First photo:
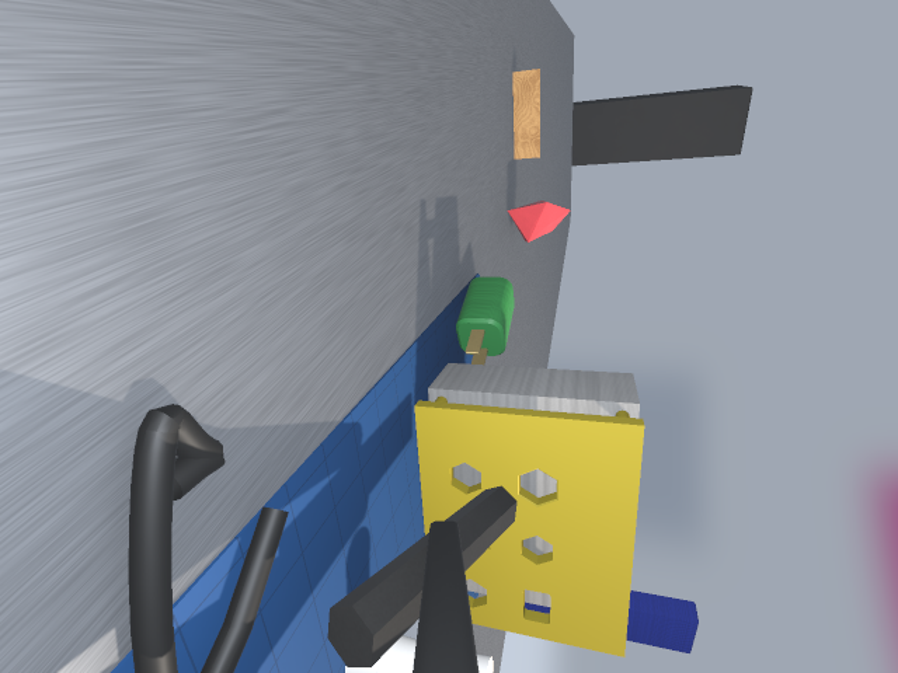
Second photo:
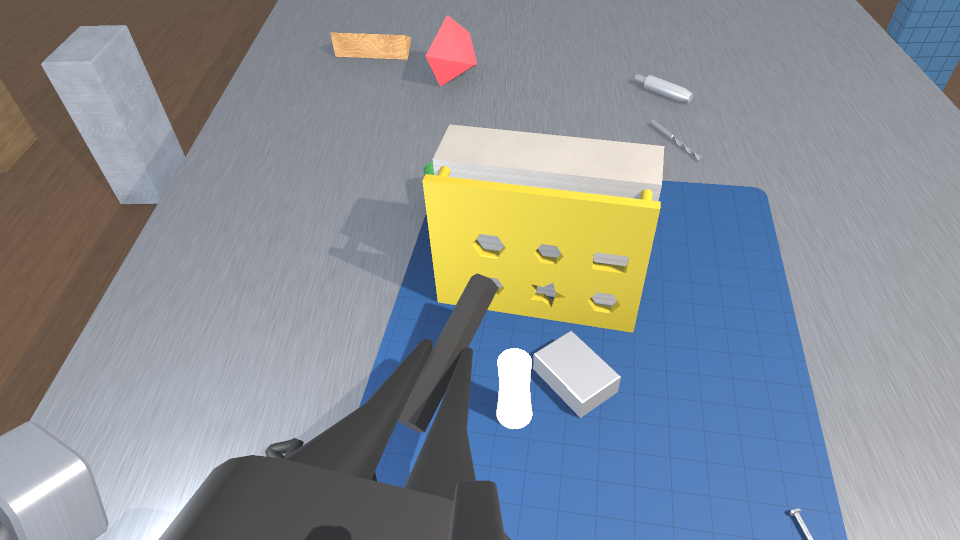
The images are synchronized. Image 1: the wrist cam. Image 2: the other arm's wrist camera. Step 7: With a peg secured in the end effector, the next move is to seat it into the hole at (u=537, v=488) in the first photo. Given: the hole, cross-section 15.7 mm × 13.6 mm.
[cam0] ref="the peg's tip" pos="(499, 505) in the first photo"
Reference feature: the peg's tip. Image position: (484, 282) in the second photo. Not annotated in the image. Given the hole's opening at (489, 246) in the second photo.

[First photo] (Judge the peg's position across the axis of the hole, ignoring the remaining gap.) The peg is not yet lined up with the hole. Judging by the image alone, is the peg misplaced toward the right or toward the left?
Toward the left

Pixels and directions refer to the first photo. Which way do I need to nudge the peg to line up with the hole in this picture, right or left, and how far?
Right, 11.6 mm
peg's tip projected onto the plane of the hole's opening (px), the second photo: (490, 264)
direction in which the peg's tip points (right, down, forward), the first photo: [0.52, -0.06, 0.85]

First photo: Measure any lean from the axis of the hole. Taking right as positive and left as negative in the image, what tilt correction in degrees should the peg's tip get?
-16.9°

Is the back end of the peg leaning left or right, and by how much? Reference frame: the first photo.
Left, 16.9°
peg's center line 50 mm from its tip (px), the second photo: (436, 374)
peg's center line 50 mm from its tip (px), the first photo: (417, 577)

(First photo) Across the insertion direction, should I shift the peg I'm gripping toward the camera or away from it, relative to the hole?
I should shift it toward the camera.

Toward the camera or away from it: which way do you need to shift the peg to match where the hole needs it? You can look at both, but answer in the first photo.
Toward
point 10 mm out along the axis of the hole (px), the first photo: (534, 505)
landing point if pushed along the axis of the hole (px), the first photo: (505, 484)

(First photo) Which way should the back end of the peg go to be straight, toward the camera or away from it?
Away from the camera, by 10.5°.

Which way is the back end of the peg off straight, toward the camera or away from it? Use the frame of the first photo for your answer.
Toward the camera, by 10.5°.
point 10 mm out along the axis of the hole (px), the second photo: (484, 261)

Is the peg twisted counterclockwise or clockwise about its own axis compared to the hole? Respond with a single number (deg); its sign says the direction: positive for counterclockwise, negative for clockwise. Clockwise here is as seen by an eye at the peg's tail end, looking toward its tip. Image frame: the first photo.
-3.5

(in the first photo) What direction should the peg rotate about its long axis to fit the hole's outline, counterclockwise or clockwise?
counterclockwise

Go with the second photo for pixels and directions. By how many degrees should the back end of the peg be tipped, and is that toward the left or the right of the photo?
9.0°, toward the right.

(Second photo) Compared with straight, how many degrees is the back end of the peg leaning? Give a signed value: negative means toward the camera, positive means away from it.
+17.7°
